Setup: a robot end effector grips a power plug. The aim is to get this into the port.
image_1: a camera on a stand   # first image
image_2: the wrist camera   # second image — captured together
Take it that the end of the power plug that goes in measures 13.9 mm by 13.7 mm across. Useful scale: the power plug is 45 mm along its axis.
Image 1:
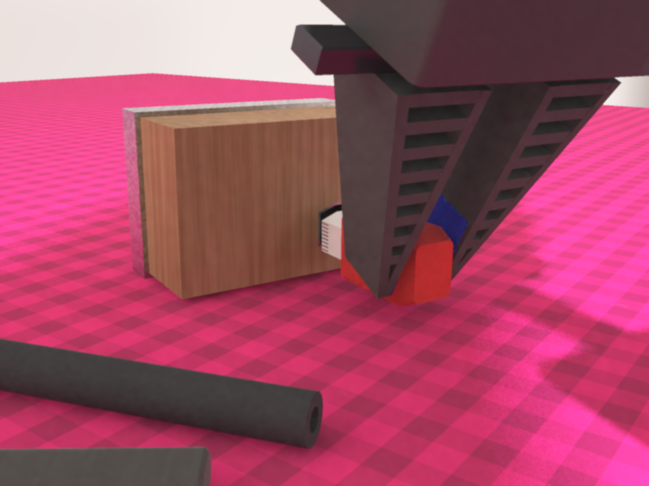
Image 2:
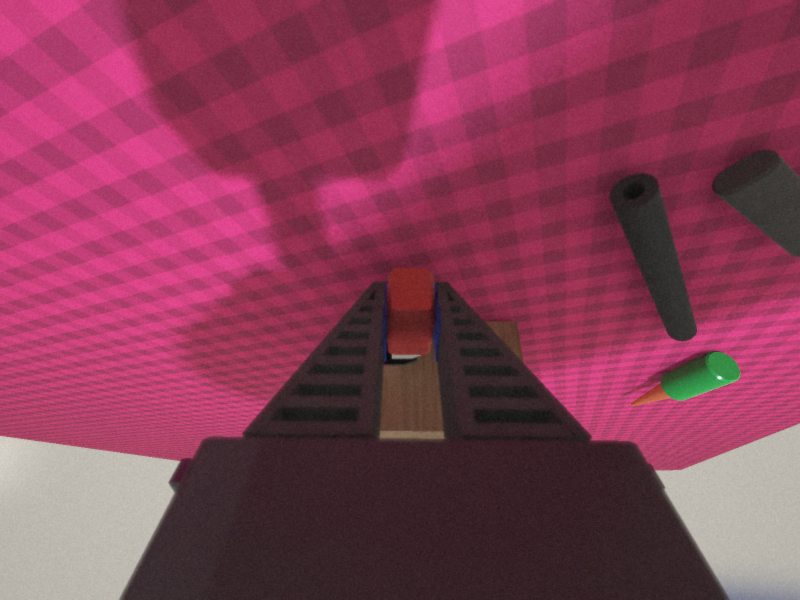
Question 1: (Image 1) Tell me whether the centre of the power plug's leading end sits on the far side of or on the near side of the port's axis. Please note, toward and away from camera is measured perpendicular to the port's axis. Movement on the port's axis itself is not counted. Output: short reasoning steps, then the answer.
Image 1: tip at (339, 232), port at (339, 226)
Image 2: tip at (408, 343), port at (399, 348)
Let g be the gap along the axis, d the offset away from image 1's camera, and s the offset downward in image 1
s ≈ 1.7 mm
In image 1 it looks 0.9 mm out along the axis: 0.6 g + 0.8 d = 0.9
In image 2 it looks 3.8 mm across the axis (right is positive): -0.89 d + 0.46 s = 3.8
Solving: g = 6.0 mm, d = -3.4 mm
Final answer: near side
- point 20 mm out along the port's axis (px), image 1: (375, 241)
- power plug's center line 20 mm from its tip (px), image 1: (377, 248)
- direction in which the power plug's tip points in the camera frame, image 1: [-0.54, -0.25, 0.81]
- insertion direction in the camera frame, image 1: [-0.54, -0.25, 0.81]
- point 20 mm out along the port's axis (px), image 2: (399, 329)
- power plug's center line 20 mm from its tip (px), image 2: (409, 322)
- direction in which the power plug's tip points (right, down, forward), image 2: [0.00, 0.51, 0.86]
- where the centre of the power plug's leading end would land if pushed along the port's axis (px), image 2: (408, 349)
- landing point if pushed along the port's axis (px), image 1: (329, 227)
